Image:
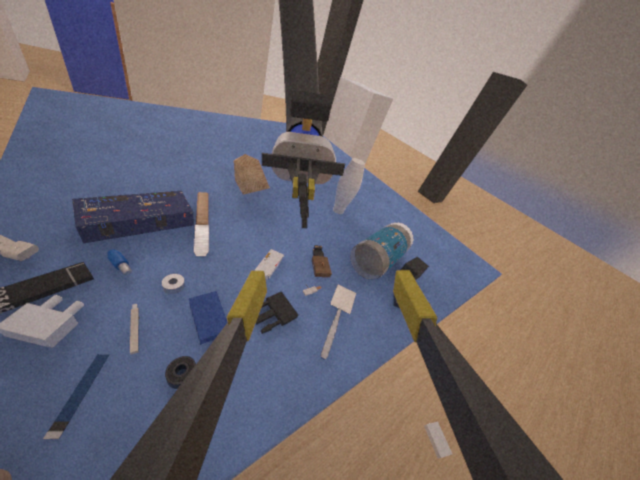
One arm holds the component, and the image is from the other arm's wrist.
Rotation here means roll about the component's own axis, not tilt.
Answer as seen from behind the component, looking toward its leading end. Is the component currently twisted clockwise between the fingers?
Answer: Yes
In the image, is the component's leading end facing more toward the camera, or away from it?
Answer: Toward
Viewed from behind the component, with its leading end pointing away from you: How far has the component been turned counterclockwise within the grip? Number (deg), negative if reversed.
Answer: -10
